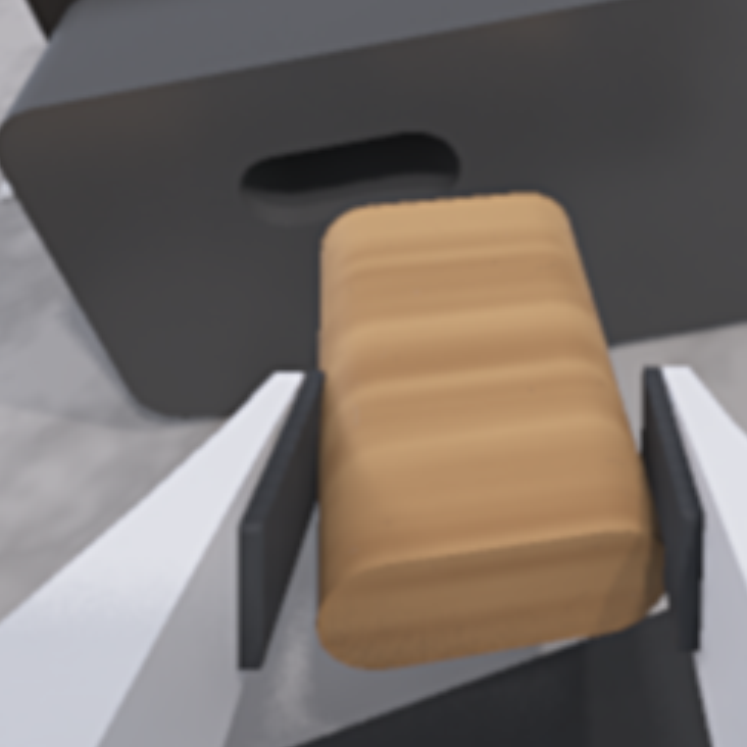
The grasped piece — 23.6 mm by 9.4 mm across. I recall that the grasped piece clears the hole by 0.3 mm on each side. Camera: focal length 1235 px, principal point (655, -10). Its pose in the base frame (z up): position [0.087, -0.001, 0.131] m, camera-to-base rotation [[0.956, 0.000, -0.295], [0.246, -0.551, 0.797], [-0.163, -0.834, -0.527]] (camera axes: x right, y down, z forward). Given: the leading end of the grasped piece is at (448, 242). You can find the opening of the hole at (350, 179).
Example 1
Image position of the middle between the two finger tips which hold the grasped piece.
(485, 422)
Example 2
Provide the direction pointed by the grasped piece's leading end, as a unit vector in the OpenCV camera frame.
[-0.23, -0.39, 0.89]
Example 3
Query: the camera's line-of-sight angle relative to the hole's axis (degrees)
40 deg
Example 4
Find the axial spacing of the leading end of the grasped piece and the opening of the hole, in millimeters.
15.7 mm
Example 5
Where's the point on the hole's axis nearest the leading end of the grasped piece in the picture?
(330, 283)
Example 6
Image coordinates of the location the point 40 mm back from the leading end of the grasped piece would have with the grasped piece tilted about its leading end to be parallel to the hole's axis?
(415, 643)
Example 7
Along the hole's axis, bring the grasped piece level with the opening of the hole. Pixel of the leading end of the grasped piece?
(456, 141)
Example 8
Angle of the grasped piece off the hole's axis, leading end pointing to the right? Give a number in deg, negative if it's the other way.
-7
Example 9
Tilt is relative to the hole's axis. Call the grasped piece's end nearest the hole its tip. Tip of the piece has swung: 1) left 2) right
1
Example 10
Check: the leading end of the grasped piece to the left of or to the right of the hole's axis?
Right
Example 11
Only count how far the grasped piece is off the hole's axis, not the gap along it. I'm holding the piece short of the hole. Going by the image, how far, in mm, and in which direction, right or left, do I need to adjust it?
10.6 mm, left
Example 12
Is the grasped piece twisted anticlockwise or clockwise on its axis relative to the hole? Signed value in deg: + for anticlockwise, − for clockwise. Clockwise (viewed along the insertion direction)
-14
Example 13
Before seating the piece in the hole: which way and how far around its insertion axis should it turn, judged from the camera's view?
counterclockwise 14°
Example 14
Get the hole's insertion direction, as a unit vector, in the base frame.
[-0.33, 0.94, 0.00]
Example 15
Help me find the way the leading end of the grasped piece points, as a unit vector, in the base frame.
[-0.48, 0.87, -0.11]
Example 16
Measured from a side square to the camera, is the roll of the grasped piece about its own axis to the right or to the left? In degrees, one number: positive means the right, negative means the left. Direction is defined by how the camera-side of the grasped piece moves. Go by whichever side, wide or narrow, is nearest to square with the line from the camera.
6
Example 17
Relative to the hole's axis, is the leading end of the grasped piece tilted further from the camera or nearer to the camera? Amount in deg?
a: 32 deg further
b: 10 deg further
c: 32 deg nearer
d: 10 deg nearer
b
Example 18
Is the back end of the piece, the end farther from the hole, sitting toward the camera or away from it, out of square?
Toward the camera
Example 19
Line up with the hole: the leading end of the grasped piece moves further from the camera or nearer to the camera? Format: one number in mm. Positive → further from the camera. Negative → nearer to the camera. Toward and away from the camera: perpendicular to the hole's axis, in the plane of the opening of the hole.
6.8
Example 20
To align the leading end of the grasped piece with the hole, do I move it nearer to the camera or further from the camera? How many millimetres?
Further, 6.8 mm
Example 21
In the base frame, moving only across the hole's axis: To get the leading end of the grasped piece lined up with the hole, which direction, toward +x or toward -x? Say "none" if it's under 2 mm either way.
-x
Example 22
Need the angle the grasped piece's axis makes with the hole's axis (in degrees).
12 deg
